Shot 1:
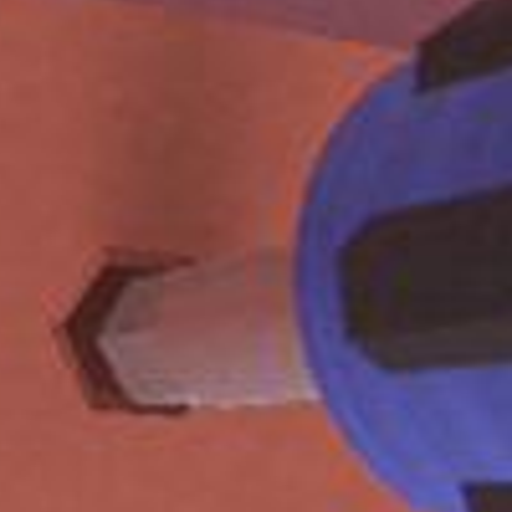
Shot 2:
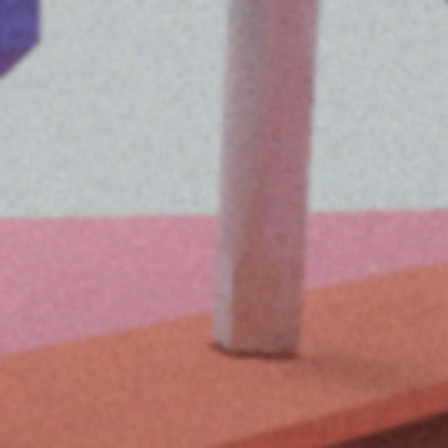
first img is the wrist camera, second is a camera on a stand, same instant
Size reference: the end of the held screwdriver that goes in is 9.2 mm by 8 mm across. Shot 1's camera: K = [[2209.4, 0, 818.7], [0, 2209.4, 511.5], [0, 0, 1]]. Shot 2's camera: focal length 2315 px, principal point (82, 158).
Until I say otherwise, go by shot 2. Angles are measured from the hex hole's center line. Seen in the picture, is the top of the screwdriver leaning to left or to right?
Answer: right
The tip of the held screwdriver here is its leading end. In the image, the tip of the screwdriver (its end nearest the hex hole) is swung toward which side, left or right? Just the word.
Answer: left
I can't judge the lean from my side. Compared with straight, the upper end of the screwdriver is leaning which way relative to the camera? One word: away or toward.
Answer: toward
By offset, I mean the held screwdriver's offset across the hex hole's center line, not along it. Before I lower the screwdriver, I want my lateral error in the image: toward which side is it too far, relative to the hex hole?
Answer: The left.
